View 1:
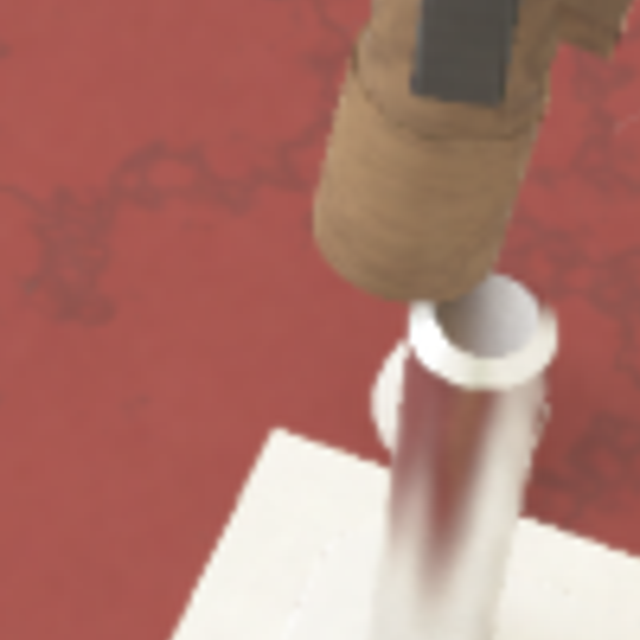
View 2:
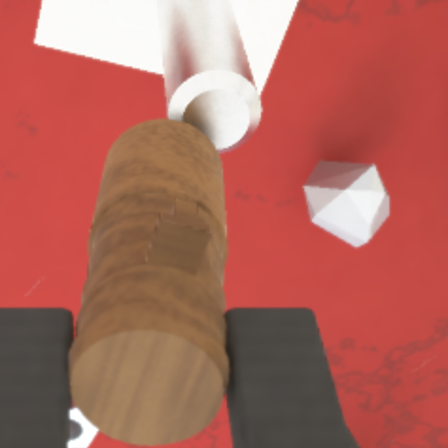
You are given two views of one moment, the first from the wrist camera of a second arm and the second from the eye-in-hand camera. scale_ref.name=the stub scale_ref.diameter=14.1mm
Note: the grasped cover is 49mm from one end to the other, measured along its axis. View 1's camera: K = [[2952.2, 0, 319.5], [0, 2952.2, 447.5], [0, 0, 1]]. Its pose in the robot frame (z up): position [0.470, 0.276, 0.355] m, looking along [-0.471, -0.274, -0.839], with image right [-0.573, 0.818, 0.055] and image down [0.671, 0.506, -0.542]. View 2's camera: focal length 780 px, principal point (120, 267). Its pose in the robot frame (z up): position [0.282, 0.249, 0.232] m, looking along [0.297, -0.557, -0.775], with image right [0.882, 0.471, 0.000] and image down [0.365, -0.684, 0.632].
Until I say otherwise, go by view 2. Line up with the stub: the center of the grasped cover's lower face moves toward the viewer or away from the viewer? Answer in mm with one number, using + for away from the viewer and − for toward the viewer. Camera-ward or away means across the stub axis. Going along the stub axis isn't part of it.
-7.1
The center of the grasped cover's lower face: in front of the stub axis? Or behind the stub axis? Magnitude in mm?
7.1 mm behind
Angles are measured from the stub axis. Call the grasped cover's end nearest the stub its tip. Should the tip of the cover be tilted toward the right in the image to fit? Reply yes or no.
no
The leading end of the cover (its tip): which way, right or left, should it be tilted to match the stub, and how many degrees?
Left, 4°
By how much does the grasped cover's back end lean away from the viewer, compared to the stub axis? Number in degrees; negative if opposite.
-6
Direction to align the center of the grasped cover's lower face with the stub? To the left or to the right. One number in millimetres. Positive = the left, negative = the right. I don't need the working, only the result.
-8.9
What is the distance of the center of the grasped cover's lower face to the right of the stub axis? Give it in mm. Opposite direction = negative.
-8.9
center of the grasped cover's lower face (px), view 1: (405, 232)
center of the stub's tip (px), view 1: (485, 315)
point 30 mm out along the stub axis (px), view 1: (521, 113)
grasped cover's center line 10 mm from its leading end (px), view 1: (425, 162)
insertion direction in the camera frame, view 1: [-0.05, 0.54, 0.84]
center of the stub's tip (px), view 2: (215, 120)
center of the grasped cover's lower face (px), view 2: (163, 173)
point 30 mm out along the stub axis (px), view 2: (239, 243)
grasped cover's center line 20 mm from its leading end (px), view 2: (157, 241)
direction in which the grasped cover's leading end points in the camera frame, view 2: [0.08, -0.55, 0.83]
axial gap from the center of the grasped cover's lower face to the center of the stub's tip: 1.3 mm
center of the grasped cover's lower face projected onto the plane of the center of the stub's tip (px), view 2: (162, 169)
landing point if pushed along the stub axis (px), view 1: (404, 240)
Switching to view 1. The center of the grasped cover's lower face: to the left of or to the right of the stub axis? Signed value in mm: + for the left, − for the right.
+8.7
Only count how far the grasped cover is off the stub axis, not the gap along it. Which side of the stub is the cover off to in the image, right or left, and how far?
Left, 8.7 mm
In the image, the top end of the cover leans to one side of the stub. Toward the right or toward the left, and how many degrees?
Toward the right, 6°
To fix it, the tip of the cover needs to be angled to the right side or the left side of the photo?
It needs to be angled to the right side.
